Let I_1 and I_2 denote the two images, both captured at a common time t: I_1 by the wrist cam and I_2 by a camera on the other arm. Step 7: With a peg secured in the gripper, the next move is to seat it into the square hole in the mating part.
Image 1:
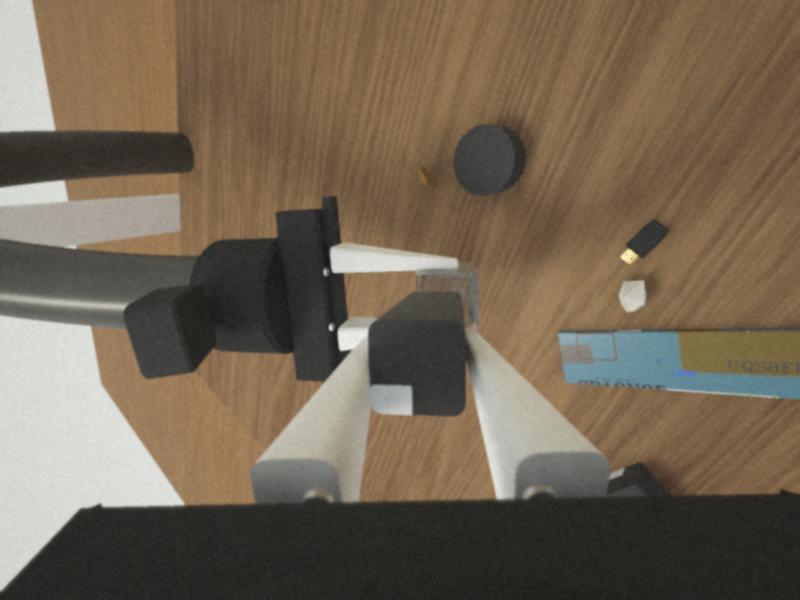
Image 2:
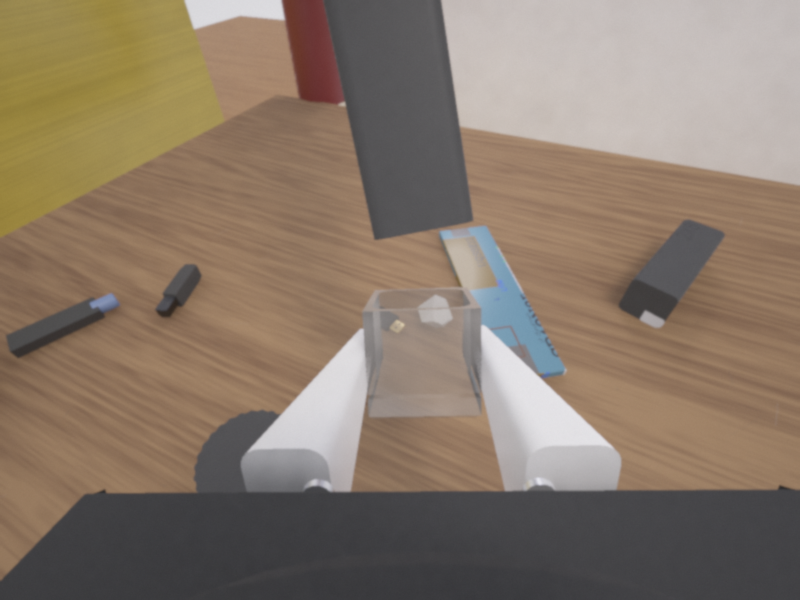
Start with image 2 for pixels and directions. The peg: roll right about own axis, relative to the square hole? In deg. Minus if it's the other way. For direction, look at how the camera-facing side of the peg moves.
-1
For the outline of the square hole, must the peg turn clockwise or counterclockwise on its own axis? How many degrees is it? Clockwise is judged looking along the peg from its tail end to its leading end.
Counterclockwise, 1°
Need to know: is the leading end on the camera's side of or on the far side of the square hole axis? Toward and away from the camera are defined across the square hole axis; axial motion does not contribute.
Camera's side
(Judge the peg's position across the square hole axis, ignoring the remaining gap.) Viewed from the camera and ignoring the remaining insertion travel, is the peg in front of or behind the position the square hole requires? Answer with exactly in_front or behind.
in_front
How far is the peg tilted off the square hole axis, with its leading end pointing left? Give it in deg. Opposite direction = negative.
-9
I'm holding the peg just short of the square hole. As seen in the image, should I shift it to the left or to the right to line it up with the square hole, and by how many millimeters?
To the left, 1.3 mm
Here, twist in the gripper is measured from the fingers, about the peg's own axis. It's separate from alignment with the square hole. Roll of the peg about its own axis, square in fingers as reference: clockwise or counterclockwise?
Clockwise
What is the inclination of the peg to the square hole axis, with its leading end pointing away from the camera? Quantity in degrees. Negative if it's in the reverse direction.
4
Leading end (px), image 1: (434, 318)
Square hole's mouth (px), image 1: (447, 303)
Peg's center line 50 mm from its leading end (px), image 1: (426, 340)
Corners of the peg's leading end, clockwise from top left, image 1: (406, 291), (461, 291), (461, 346), (407, 345)
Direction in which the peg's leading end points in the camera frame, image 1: [0.14, -0.11, 0.98]
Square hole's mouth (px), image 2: (420, 297)
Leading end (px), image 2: (423, 226)
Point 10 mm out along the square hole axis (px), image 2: (419, 266)
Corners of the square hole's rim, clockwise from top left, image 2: (380, 291), (461, 288), (472, 306), (370, 309)
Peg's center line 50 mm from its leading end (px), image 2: (388, 31)
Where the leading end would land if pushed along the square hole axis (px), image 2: (425, 302)
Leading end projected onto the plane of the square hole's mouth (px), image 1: (433, 306)
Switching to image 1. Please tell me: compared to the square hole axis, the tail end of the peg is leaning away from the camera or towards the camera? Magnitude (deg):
Towards, 9°
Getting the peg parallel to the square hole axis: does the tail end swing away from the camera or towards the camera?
Away
